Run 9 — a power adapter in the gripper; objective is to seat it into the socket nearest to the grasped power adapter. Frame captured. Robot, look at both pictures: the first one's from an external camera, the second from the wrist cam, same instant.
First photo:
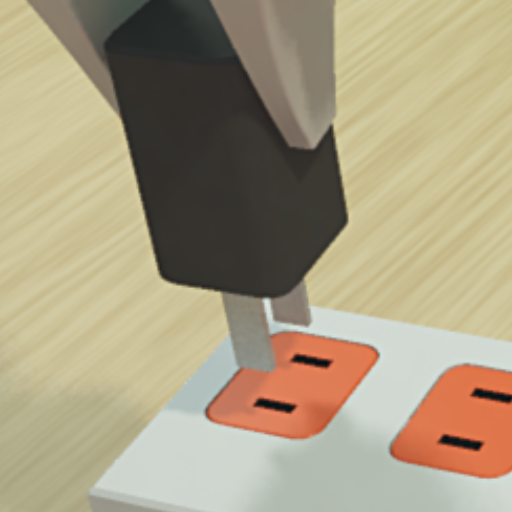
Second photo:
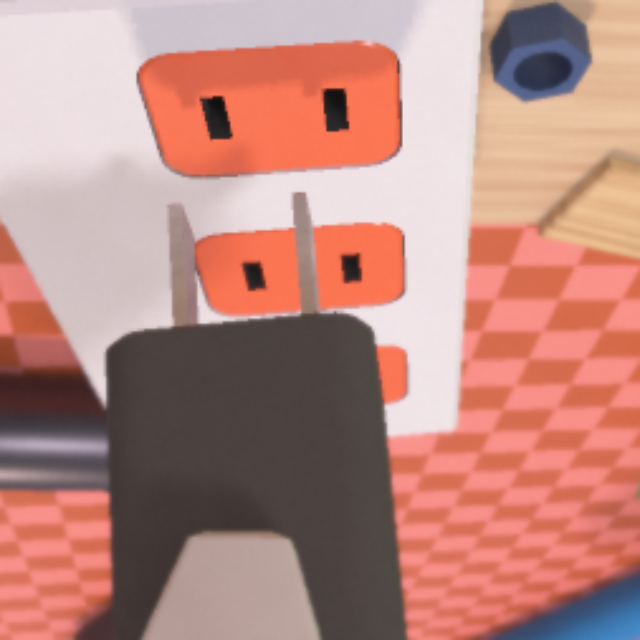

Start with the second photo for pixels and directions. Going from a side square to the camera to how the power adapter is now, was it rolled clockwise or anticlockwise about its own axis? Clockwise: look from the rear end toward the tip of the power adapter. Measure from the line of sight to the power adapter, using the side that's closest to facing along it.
Anticlockwise
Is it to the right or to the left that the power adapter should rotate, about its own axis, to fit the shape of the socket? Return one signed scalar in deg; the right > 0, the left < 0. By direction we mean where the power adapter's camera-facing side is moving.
2
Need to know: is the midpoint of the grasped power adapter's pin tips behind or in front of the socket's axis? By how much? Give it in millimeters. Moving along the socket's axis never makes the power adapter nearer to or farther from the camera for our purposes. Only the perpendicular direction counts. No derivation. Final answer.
Behind, 1 mm
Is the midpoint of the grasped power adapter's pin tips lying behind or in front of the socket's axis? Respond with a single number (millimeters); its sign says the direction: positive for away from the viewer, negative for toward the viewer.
1
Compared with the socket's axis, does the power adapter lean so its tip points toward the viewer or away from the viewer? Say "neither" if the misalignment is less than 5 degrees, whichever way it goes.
neither
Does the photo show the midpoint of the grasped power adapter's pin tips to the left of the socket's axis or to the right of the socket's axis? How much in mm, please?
Left, 4 mm
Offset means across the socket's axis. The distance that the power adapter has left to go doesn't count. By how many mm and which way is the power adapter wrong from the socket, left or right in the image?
4 mm left
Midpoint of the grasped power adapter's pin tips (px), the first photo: (275, 345)
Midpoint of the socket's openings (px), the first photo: (293, 383)
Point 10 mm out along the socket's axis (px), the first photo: (283, 334)
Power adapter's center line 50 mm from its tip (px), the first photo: (219, 66)
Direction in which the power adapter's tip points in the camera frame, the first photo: [0.04, 0.79, 0.61]
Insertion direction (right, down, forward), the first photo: [0.04, 0.79, 0.61]
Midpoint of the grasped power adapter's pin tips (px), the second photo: (241, 212)
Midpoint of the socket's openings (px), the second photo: (276, 114)
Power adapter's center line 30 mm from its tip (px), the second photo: (259, 477)
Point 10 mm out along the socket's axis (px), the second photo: (282, 194)
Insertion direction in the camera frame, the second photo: [-0.12, -0.94, 0.32]
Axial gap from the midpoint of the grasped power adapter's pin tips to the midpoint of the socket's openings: 11 mm
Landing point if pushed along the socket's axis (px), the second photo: (235, 123)
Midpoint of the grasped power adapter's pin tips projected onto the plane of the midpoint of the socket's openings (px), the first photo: (286, 400)
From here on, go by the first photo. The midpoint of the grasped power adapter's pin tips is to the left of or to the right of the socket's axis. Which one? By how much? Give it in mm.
Left, 2 mm
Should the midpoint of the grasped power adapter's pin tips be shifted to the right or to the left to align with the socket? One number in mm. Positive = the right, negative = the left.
2
